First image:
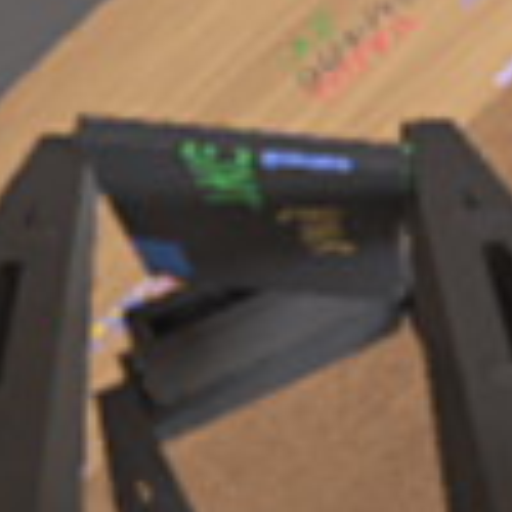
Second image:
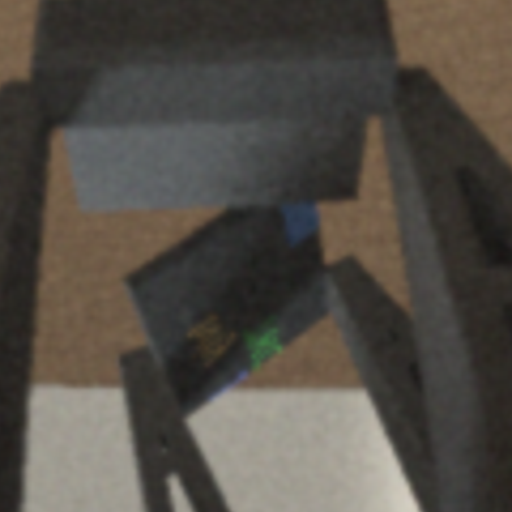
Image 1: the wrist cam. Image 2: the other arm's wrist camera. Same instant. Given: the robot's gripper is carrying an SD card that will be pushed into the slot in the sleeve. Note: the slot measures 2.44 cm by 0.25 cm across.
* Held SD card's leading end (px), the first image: [274, 281]
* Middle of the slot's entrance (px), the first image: [263, 279]
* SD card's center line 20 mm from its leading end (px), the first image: [253, 203]
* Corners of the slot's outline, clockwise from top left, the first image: [145, 319], [366, 219], [378, 239], [155, 340]
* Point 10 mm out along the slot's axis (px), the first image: [263, 236]
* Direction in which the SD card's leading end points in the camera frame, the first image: [0.02, 0.41, 0.91]
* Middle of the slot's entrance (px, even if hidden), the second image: [218, 181]
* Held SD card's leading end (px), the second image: [219, 221]
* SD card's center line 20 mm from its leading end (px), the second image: [243, 316]
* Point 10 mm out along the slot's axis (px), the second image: [220, 235]
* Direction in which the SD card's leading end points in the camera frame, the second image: [-0.12, -0.68, -0.72]
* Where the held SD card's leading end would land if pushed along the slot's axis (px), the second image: [218, 199]
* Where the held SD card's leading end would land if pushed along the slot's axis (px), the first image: [273, 297]
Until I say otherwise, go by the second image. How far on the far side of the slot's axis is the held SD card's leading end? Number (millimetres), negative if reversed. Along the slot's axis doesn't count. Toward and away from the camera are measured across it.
-2.2
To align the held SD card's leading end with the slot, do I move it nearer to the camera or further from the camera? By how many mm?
Further, 2.2 mm
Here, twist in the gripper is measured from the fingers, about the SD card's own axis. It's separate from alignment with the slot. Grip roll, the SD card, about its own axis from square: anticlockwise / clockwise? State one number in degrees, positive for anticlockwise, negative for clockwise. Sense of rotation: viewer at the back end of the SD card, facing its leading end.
-10
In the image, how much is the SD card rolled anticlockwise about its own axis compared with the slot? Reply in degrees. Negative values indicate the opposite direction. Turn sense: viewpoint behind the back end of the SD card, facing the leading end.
-34
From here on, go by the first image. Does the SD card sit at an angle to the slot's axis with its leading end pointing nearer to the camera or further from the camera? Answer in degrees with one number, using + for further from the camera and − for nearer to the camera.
5
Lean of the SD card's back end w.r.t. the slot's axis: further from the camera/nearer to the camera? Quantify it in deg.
Nearer, 5°
